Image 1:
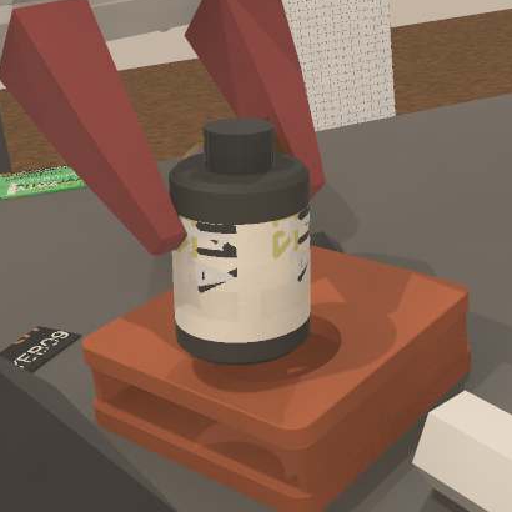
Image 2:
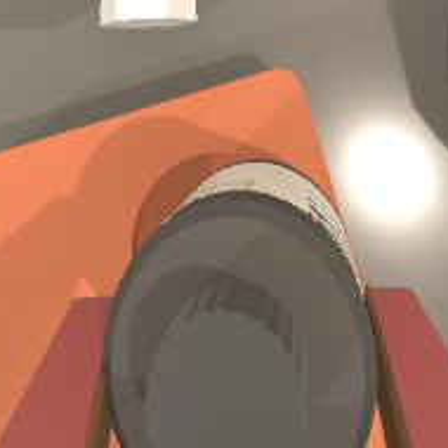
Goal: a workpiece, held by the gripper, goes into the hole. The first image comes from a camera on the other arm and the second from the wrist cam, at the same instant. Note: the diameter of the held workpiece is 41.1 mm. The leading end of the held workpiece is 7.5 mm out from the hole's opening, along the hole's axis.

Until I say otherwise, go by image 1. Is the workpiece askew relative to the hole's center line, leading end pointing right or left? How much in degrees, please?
left, 5.3 degrees
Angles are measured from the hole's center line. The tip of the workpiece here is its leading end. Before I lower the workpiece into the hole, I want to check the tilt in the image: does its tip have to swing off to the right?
Yes
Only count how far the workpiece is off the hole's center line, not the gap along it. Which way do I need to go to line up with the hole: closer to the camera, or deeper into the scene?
Deeper into the scene.
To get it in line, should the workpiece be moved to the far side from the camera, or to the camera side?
To the far side from the camera, 5.2 mm.
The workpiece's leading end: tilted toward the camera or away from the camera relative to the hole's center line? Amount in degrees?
toward, 3.2 degrees
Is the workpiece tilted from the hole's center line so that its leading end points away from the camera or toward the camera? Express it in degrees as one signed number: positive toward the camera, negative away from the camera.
3.2
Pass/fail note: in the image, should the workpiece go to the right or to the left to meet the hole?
To the right
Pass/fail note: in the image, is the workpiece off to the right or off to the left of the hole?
Off to the left
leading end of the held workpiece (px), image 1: (243,336)
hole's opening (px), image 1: (275,344)
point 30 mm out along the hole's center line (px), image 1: (265,260)
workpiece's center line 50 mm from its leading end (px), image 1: (240,183)
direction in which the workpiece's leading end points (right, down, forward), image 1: [-0.02, 0.96, 0.27]
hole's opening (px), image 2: (216,245)
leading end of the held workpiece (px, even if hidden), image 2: (261,253)
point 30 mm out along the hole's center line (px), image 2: (211,285)
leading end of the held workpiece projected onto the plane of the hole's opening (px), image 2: (259,245)
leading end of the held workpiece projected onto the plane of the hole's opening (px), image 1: (246,357)
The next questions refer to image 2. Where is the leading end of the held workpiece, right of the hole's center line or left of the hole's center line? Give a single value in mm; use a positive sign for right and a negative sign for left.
10.9
